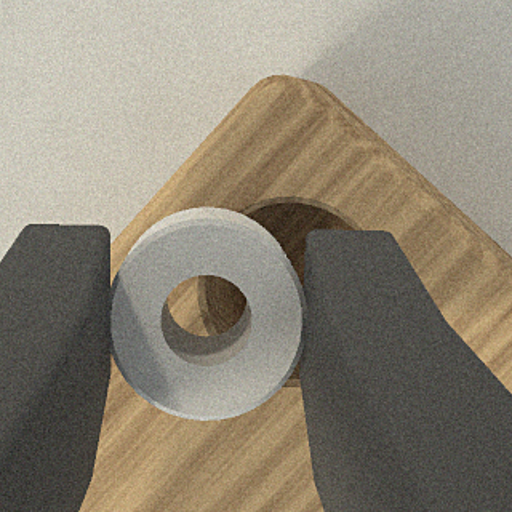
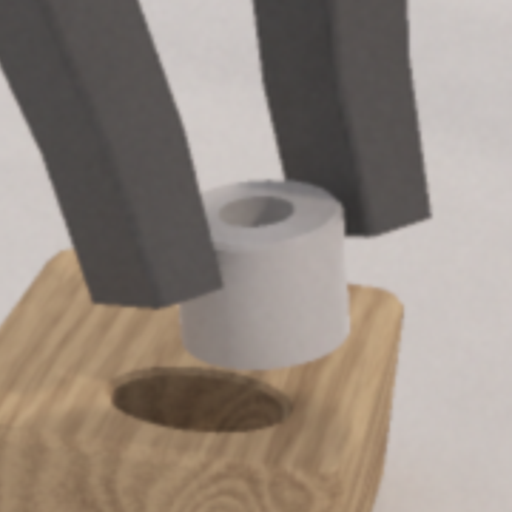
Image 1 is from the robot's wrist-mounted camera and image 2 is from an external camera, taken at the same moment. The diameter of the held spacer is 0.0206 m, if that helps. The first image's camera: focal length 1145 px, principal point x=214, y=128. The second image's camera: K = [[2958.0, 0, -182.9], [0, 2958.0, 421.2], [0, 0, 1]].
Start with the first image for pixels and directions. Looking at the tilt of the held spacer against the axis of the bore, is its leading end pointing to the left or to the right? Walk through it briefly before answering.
Leading end at x=206, y=296
10 mm back along its center line: x=206, y=310
If it were straight, that would be at x=187, y=310
The difference has a component of 18.7 px to the right
At about 9.14 px/mm, that's 18.7 / 9.14 = 2.0 mm
Its tail end leans asin(2.0 / 10) = 12° that way, so its leading end points to the left
Final answer: Left
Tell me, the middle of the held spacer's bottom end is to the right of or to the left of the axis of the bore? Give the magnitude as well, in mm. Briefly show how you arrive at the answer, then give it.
Leading end at x=206, y=296, bore at x=290, y=292
Gap along the axis ≈ 7.8 mm
Pushed straight in, it lands at x=220, y=286
Its miss has a component of 70.6 px to the left
Scale that way ≈ 8.12 px/mm
Offset = 70.6 / 8.12 = 8.7 mm
Final answer: Left, 8.7 mm
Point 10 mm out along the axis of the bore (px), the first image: x=278, y=305
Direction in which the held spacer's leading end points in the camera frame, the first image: [0.00, 0.00, 1.00]
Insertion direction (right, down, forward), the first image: [0.20, -0.01, 0.98]
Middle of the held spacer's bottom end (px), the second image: x=265, y=332
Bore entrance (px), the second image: x=198, y=398
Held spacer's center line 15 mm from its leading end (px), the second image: x=256, y=221
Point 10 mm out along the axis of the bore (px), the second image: x=206, y=322
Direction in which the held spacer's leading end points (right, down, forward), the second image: [0.13, 0.89, 0.45]
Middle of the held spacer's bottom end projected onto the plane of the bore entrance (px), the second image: x=258, y=391
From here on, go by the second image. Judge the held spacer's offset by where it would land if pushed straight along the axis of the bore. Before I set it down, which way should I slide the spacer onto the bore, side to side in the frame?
Left
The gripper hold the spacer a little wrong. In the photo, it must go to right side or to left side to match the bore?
Left side
